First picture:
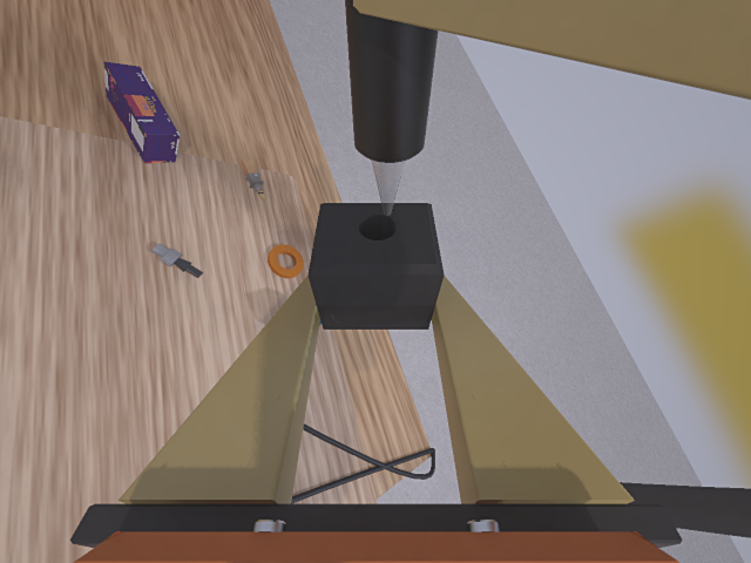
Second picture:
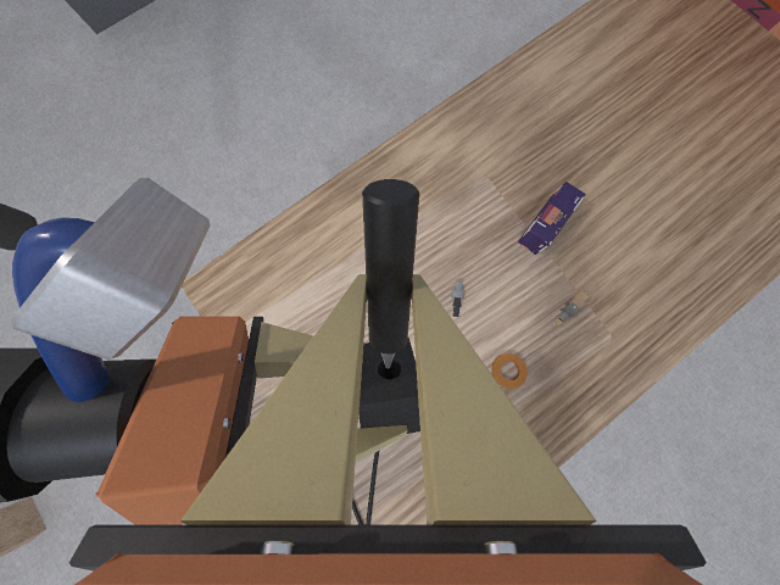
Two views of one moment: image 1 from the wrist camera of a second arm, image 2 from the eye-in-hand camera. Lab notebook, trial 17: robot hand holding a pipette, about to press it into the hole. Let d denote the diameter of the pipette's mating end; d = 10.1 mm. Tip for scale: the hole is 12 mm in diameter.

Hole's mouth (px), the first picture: [377, 227]
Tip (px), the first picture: [387, 213]
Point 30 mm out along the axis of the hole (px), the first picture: [378, 131]
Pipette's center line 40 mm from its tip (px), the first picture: [391, 45]
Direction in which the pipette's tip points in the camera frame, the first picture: [0.01, 0.62, 0.78]
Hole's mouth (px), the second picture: [389, 368]
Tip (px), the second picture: [387, 366]
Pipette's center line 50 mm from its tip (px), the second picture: [389, 288]
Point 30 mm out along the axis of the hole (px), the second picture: [389, 329]
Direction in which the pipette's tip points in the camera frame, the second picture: [-0.02, 0.74, 0.67]
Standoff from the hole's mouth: 7 mm
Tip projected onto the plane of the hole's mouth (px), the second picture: [387, 374]
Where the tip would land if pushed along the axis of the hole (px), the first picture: [386, 230]

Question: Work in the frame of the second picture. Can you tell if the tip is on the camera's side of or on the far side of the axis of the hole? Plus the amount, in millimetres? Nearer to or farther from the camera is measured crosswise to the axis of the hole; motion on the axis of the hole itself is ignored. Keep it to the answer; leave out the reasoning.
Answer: Camera's side, 3 mm

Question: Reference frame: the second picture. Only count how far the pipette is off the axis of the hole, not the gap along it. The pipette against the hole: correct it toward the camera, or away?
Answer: away

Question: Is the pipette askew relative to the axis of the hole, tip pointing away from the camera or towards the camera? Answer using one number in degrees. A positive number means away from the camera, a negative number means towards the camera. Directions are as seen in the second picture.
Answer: -1

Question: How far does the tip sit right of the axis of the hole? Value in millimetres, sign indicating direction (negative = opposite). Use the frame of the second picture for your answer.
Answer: -1

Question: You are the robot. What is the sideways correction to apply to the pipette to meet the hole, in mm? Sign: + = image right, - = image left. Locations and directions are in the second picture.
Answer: +1 mm

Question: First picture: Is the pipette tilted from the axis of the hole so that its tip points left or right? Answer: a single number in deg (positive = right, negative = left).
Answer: +1

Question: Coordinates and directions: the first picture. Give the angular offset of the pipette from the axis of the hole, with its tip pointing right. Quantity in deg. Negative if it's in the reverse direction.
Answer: +1

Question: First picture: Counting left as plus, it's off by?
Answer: -3 mm

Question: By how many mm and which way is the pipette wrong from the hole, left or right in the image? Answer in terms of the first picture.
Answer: 3 mm right
